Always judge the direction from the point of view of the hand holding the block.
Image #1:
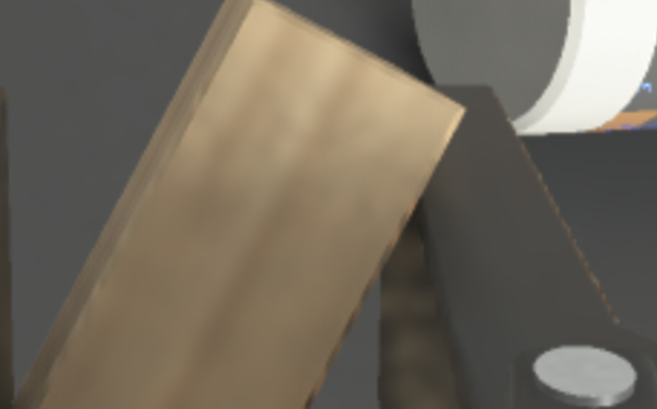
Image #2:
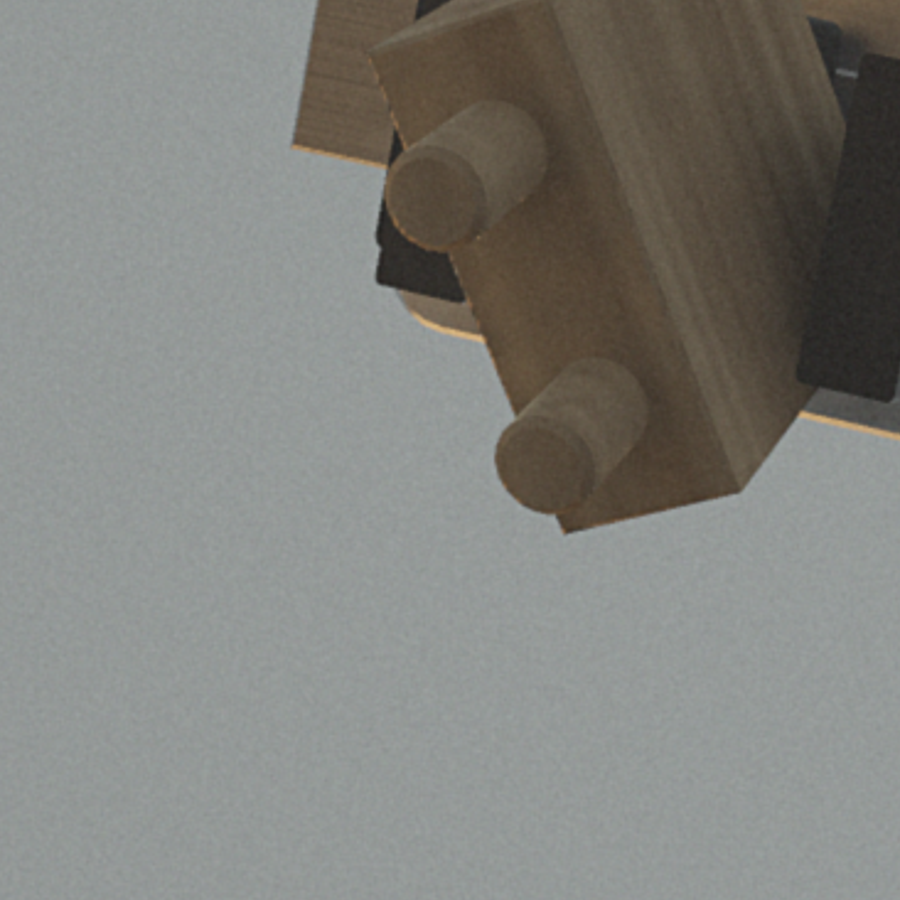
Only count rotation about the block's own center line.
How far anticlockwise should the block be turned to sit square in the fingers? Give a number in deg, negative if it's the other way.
28
